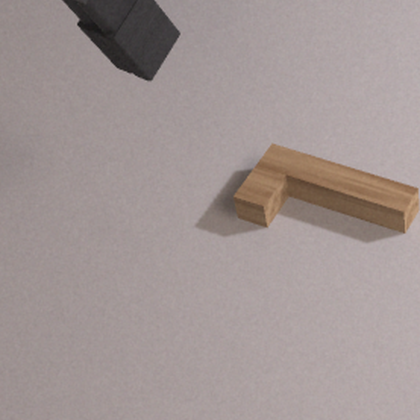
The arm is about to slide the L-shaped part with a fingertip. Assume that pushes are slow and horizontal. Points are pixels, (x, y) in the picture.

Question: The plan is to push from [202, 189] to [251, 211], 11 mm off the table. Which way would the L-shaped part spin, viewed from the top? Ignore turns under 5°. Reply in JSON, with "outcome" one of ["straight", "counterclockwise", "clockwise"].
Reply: {"outcome": "counterclockwise"}
